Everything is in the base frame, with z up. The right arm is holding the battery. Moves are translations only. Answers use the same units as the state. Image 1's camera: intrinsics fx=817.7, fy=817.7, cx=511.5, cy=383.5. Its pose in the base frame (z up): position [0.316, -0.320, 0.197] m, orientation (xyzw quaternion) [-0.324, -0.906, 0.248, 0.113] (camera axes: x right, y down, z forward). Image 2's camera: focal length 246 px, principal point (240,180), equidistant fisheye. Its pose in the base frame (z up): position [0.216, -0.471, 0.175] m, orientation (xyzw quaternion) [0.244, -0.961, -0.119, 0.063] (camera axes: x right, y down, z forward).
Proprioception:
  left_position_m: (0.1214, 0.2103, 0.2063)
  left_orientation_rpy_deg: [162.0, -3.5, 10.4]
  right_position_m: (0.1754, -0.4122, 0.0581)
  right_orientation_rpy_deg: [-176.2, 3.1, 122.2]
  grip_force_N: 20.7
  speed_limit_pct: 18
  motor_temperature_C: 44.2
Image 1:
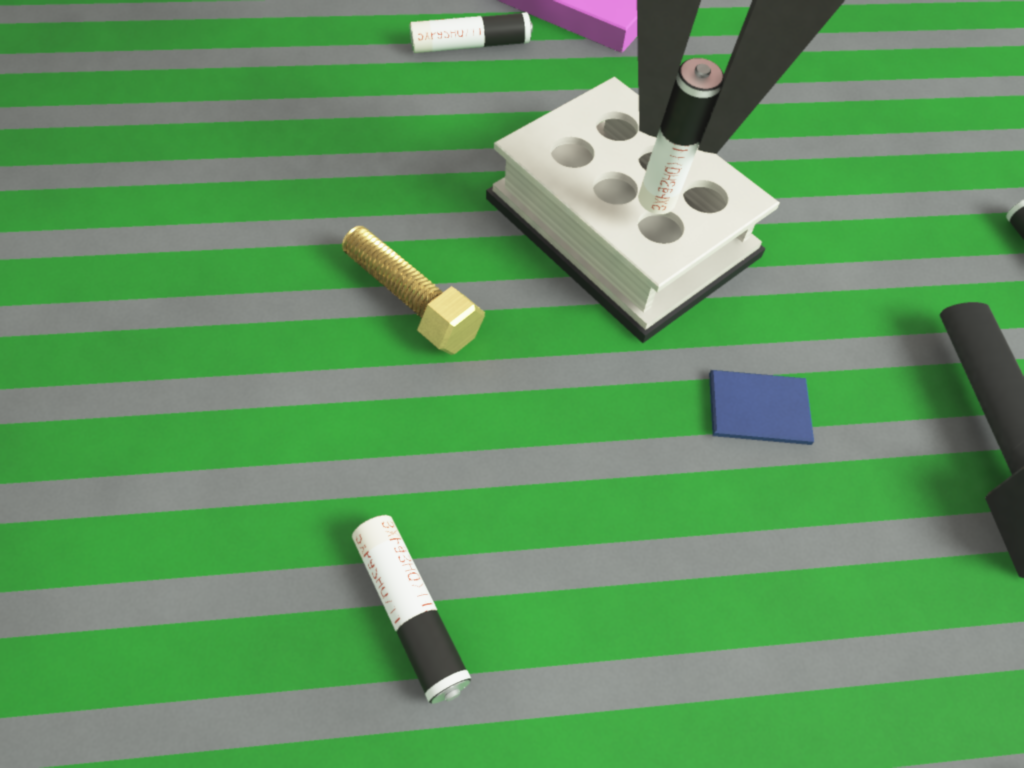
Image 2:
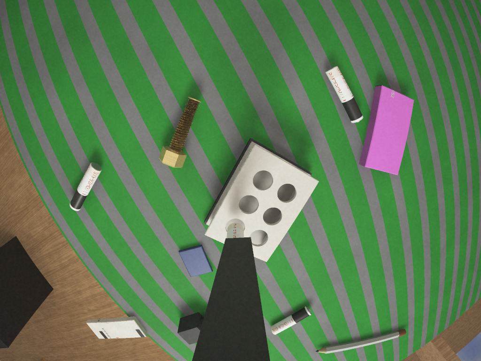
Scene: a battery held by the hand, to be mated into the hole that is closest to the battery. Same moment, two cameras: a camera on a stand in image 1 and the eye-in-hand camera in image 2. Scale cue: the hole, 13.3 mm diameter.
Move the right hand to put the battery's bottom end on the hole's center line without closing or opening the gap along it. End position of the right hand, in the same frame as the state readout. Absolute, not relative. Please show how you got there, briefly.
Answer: Now at (0.1754, -0.4122, 0.0581)
Move by (-0.0017, 0.0026, 0.0000)
x: 0.1754 - 0.0017 = 0.1737
y: -0.4122 + 0.0026 = -0.4096
z: 0.0581 + 0.0000 = 0.0581
Final answer: (0.1737, -0.4096, 0.0581)
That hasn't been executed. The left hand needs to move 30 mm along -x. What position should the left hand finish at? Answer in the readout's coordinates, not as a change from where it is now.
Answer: (0.0914, 0.2103, 0.2063)
